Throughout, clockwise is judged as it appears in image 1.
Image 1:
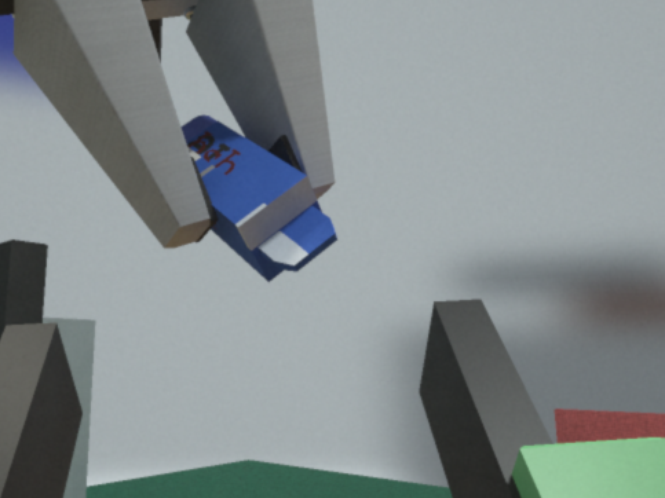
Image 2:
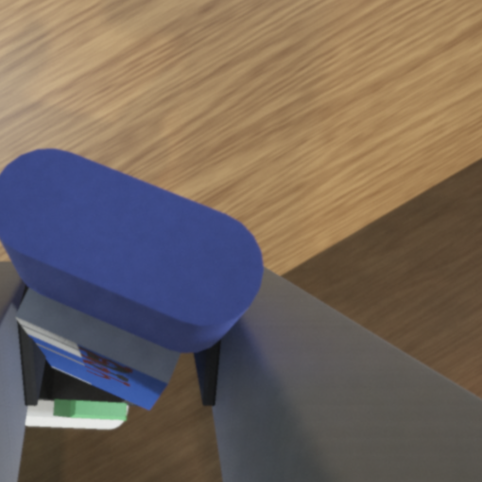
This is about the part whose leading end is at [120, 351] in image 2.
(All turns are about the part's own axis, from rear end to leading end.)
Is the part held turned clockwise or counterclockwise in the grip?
counterclockwise
